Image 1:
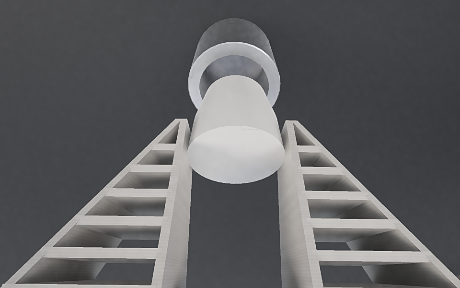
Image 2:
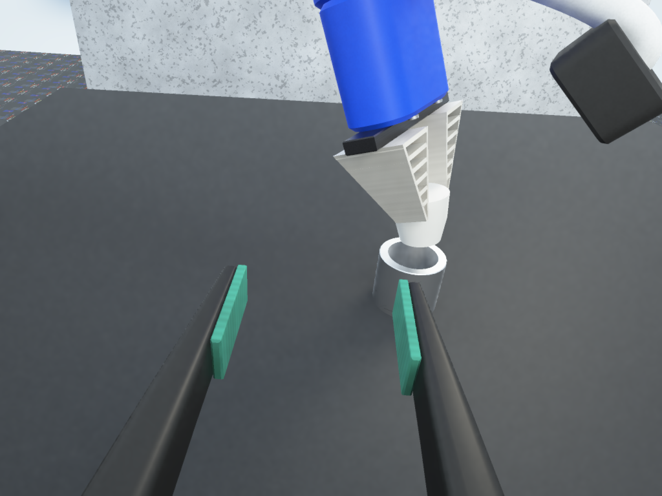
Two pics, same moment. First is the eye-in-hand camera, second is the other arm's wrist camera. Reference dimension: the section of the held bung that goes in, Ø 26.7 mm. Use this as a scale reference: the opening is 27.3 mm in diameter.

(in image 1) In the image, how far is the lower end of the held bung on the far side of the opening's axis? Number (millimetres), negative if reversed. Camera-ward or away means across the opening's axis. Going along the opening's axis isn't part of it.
-2

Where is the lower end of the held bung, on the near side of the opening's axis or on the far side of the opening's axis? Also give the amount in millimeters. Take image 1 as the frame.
Near side, 2 mm

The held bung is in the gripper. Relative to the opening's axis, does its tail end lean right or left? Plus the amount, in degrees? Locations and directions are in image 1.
0°

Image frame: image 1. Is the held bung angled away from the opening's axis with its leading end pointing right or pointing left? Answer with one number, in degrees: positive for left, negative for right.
0

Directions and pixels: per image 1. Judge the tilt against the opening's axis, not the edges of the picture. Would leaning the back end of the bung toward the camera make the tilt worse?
No
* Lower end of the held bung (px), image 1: [235, 100]
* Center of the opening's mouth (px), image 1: [234, 89]
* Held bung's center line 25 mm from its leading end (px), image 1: [235, 157]
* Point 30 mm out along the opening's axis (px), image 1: [234, 137]
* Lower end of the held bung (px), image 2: [420, 237]
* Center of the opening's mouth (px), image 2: [413, 254]
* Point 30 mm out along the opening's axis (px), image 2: [423, 205]
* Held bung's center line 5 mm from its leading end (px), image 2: [420, 229]
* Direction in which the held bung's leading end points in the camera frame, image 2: [0.08, 0.88, 0.46]
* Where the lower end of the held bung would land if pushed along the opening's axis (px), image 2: [416, 255]
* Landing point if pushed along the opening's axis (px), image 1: [235, 84]

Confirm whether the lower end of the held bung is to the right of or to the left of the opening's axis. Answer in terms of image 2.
Right

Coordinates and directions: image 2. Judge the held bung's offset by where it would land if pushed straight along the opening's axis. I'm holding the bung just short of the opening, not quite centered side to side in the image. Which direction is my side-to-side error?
Rightward.
